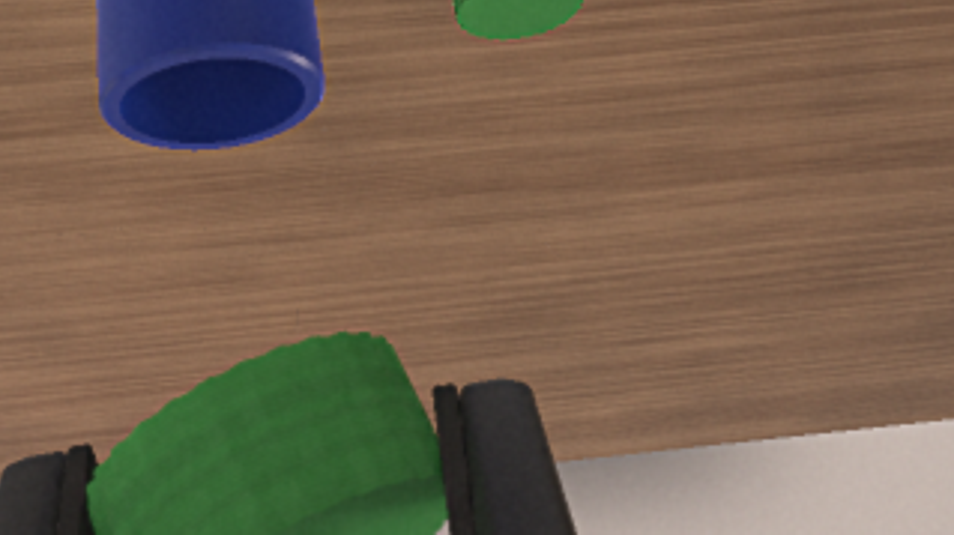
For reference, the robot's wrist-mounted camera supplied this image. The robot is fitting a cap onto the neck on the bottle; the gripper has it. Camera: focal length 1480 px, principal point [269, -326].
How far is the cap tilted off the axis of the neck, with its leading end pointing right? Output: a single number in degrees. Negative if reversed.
-18
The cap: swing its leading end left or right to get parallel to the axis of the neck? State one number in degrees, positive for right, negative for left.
18
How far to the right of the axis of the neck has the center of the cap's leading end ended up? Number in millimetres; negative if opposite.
0.6
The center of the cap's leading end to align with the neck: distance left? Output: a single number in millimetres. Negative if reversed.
0.6
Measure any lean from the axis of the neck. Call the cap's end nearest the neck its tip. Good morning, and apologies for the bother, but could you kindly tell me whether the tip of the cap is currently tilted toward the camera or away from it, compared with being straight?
Away
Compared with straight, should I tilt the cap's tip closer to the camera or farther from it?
Closer to the camera.
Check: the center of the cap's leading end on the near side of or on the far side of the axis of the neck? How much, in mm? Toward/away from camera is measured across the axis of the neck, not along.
far side, 3.6 mm
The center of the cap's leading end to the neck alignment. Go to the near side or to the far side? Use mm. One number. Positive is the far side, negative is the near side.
-3.6
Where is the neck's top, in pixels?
[213, 102]
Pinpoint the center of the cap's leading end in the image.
[245, 428]
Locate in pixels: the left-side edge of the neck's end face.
[103, 113]
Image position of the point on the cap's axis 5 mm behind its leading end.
[270, 489]
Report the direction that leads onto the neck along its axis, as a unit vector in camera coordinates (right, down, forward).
[-0.10, -0.74, 0.66]
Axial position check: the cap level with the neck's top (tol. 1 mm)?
no
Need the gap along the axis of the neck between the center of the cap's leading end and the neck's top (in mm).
26.9 mm
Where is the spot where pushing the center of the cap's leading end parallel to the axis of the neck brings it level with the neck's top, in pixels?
[220, 119]
